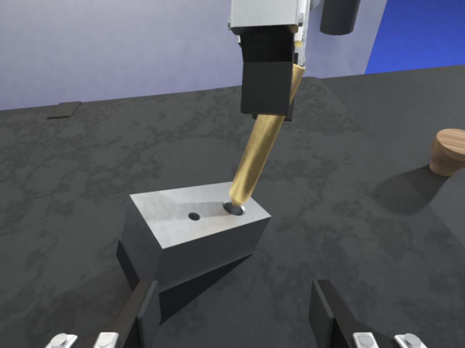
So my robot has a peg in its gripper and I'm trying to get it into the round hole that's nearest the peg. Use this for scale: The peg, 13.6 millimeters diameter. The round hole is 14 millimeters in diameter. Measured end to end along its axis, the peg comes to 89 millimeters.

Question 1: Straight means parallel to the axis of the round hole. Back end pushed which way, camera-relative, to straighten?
Away from the camera.
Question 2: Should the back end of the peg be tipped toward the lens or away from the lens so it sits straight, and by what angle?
Away from the lens, 3°
